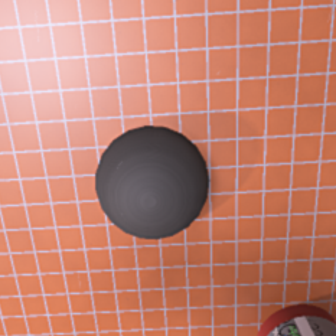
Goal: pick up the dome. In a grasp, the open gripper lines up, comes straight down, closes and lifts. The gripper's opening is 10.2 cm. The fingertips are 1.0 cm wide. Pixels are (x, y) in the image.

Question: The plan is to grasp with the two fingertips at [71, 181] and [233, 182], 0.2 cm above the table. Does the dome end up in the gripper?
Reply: Yes
